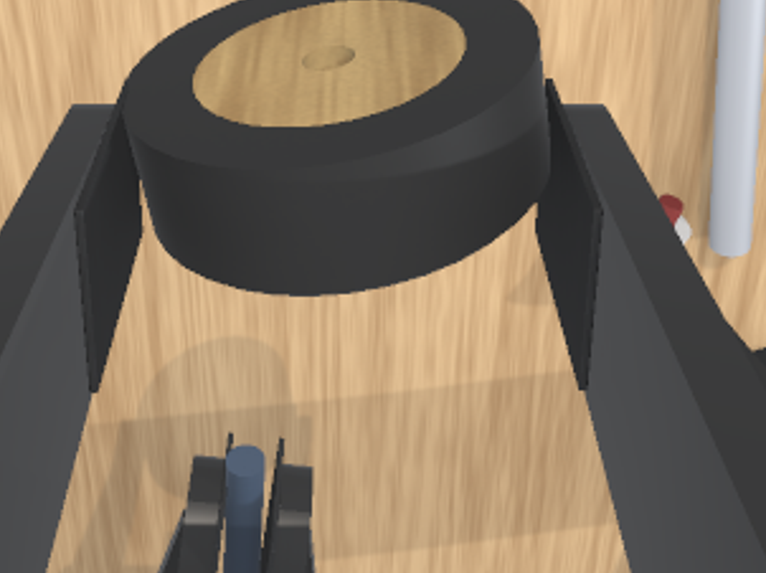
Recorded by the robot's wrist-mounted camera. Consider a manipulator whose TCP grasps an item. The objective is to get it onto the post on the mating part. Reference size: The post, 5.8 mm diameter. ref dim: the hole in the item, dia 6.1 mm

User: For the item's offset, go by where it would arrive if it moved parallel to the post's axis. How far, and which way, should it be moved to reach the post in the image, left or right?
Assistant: 11.5 mm left
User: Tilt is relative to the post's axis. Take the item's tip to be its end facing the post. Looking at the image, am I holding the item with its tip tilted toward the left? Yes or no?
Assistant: No
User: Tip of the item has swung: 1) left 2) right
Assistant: 2
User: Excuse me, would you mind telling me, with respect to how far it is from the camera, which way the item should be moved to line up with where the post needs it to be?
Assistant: Farther from the camera
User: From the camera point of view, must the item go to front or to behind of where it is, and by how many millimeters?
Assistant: To behind, 4.7 mm
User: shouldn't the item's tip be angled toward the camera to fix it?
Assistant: no
